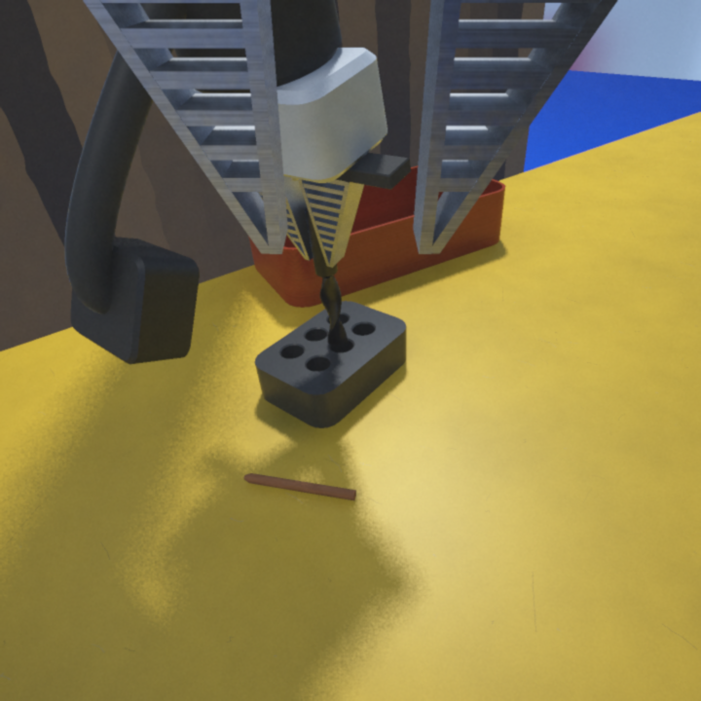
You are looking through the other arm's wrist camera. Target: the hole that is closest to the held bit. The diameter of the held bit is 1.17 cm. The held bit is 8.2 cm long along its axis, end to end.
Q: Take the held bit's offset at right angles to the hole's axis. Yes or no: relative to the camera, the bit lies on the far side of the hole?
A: Yes
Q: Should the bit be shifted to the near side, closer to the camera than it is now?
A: Yes
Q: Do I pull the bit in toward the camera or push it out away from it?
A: Pull it in toward the camera, 2.8 mm.
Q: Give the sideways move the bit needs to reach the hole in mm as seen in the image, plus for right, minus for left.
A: +2.1 mm
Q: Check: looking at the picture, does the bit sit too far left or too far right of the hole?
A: Too far left
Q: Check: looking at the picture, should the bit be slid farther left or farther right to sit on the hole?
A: Farther right
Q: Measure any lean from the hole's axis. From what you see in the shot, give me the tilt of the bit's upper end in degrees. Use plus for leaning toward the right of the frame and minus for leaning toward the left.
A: -2.3°
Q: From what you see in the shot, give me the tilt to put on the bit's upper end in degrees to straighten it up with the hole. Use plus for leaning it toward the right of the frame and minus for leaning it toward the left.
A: 2.3°
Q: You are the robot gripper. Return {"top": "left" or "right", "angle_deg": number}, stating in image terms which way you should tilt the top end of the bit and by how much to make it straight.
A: {"top": "right", "angle_deg": 2.3}
